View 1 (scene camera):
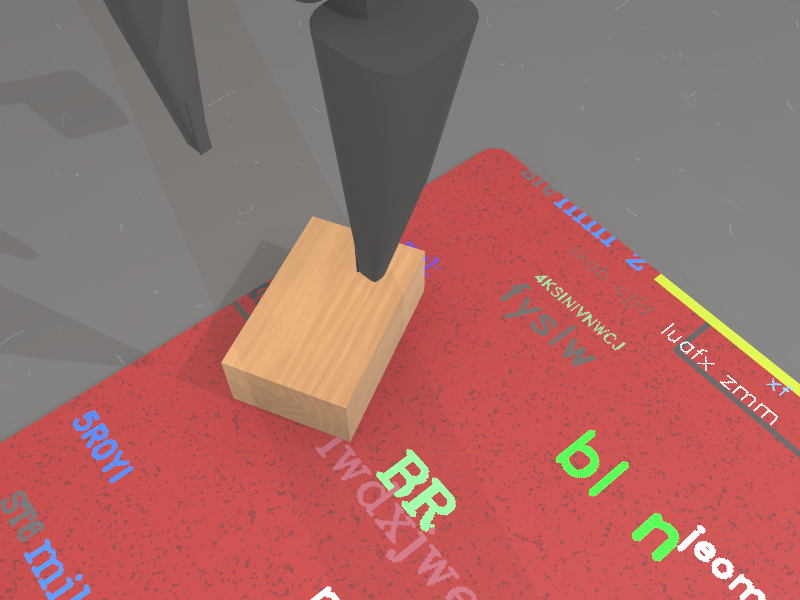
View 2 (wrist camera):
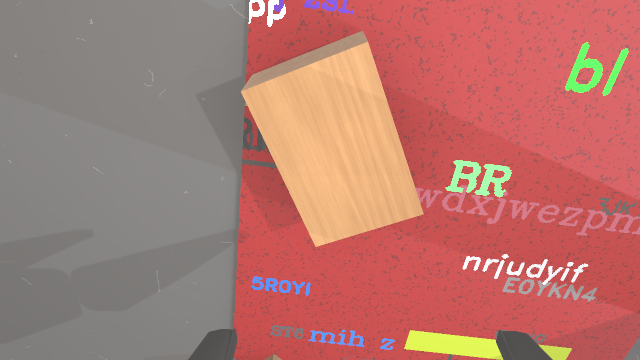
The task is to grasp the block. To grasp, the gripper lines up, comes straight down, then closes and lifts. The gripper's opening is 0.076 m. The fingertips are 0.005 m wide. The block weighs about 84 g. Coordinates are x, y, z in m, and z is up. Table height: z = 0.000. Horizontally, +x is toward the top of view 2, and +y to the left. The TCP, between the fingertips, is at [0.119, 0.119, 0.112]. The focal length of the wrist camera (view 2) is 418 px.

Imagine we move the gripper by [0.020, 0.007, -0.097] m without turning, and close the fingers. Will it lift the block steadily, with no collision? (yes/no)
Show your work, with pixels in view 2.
Open fingertips: [257, 145] and [417, 144]
Their height above the table: 0.016 m
Way in: clear.
The fingers overlap it by 0.014 m from their tips.
Width at the pads: 0.060 m
Once gripped, the pads press on it about 20° from head-on.
Weight: about 84 g
Center of mass: [338, 144], 0.001 m horizontally from the middle of where it's gripped
The pads can hold that.
Answer: yes

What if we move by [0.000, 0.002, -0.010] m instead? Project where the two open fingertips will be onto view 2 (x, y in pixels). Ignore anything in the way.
[237, 307] and [479, 308]

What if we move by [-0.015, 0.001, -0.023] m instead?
[251, 314] and [464, 315]

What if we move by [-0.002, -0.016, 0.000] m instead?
[290, 340] and [549, 341]
